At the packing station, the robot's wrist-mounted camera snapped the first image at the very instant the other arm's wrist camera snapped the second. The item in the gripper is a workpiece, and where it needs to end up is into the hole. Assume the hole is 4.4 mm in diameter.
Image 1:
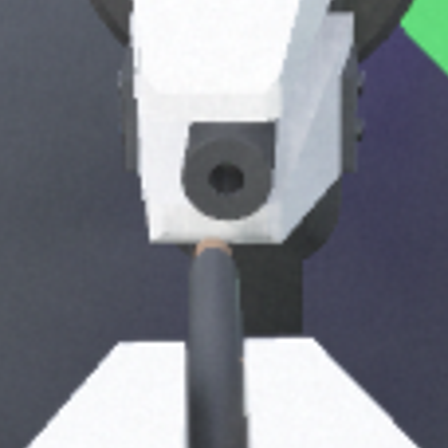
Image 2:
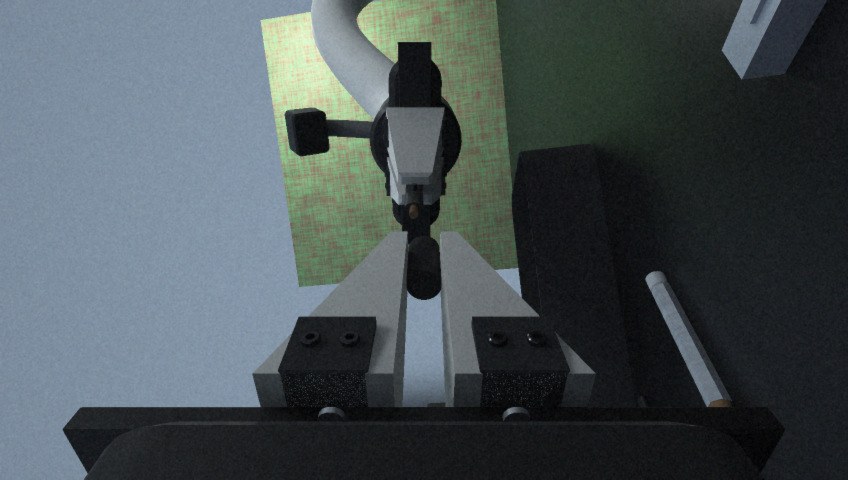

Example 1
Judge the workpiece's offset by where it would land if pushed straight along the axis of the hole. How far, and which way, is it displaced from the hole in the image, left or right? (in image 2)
4.4 mm left

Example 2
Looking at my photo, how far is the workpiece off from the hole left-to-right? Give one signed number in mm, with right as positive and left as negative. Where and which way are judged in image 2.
-4.4 mm

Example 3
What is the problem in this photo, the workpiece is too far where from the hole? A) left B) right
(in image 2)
A

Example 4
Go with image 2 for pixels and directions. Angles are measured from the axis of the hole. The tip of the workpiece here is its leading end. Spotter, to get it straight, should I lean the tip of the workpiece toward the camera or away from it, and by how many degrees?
Away from the camera, 4°

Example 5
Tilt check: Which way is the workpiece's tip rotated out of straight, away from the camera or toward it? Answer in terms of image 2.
The tip is rotated 4° toward the camera.
